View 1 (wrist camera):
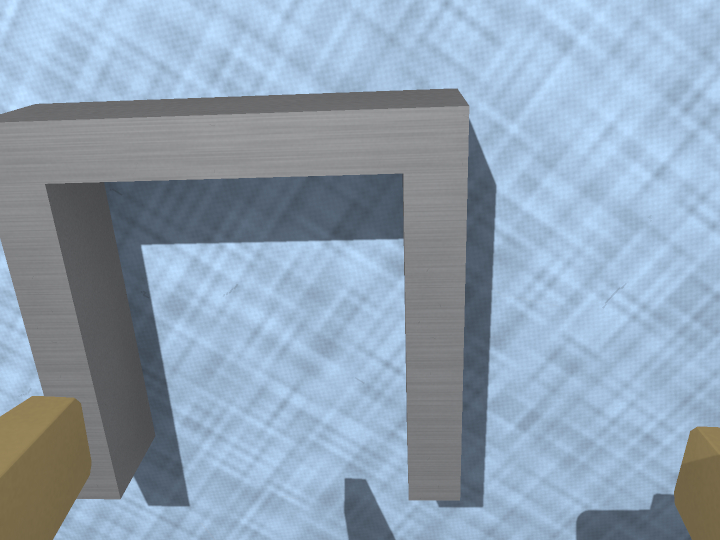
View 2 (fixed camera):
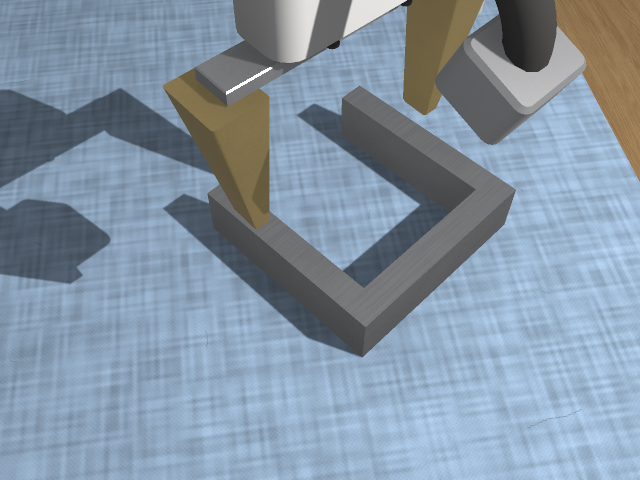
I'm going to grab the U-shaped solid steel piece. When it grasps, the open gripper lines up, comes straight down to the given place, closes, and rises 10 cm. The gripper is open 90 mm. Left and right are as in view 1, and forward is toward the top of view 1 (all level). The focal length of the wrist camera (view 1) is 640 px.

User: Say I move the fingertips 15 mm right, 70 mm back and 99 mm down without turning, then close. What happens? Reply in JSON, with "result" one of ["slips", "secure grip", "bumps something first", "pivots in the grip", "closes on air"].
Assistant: {"result": "pivots in the grip"}
